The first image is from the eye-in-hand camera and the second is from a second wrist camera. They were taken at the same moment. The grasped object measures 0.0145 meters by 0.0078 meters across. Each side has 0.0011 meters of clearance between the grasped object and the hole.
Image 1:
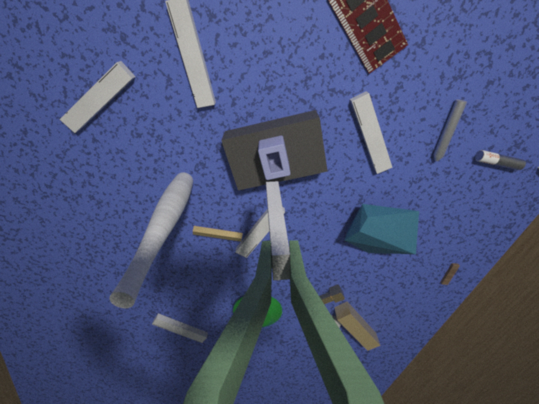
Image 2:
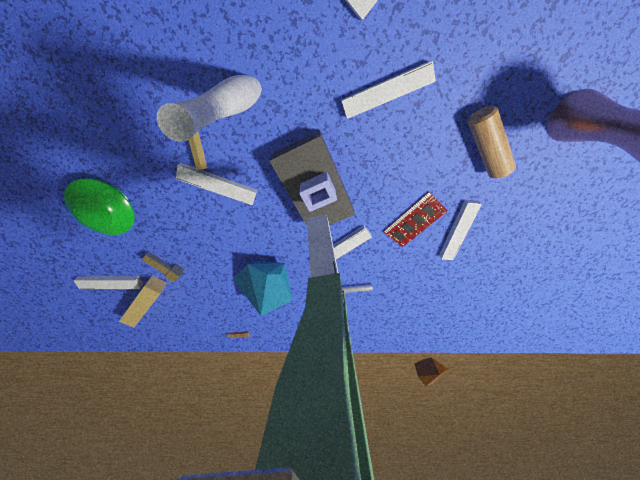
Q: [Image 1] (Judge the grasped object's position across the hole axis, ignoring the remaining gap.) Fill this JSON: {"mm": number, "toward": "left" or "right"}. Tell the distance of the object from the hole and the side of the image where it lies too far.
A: {"mm": 2.2, "toward": "left"}
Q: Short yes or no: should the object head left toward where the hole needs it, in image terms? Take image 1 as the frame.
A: No
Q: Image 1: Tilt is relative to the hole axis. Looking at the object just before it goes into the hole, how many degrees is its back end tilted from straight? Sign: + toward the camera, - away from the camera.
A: +3°
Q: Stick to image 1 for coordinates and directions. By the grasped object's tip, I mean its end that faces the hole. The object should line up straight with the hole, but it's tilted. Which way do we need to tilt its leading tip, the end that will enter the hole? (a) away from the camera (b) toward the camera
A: b
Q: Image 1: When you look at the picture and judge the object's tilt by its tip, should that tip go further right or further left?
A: The tip should go further right.
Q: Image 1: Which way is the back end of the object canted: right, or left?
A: It's canted right.
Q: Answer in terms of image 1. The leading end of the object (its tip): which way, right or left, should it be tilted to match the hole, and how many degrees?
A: Right, 2°
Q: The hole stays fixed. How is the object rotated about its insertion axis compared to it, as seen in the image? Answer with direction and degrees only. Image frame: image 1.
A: clockwise 12 degrees
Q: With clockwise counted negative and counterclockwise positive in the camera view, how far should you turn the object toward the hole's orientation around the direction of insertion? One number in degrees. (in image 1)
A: +12°
